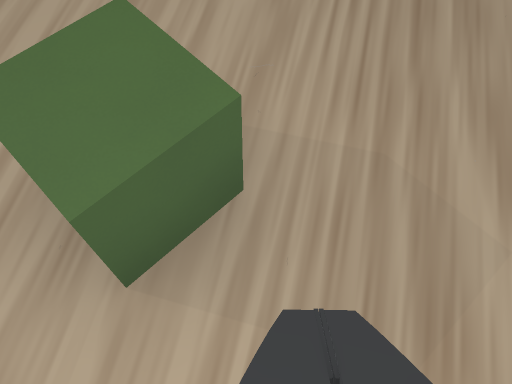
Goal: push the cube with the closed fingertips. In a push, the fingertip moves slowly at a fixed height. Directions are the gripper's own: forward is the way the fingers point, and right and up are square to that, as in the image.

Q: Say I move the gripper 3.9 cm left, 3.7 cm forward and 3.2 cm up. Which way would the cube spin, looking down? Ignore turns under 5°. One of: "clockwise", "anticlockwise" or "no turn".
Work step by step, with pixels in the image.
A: The push goes from (316, 330) to (173, 154).
In the image, it goes mostly up.
The center of mass is at (123, 147). Projected to the push's height, it's at (117, 133).
The push's line passes right of the center of mass.
Pushing up, right of the center of mass, turns it counterclockwise.
Answer: anticlockwise
